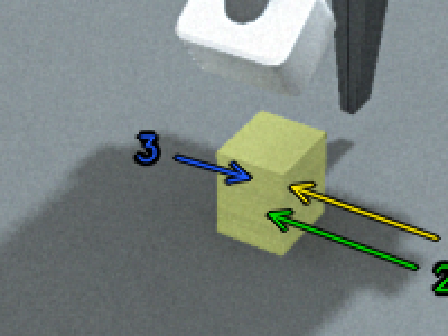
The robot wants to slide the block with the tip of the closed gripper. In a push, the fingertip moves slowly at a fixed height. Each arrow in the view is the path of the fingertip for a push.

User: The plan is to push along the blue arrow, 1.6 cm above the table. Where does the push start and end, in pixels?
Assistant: From (176, 157) to (247, 177)

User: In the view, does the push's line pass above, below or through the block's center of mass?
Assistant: Through it

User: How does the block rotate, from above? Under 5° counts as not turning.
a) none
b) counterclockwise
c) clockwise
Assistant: a
